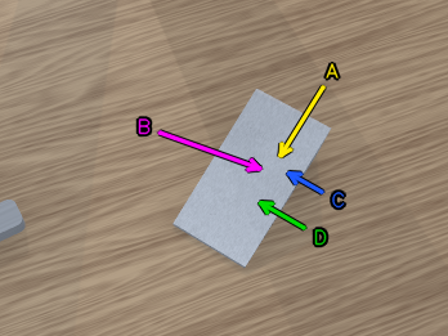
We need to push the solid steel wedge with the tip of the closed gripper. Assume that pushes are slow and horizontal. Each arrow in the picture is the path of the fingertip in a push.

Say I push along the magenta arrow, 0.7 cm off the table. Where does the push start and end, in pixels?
From [160, 132] to [259, 168]

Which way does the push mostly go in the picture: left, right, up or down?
right

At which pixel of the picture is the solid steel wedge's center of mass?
[259, 165]

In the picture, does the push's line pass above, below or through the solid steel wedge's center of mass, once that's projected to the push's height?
Through it

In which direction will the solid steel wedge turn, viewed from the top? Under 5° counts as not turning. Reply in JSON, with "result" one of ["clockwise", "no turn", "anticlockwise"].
{"result": "no turn"}
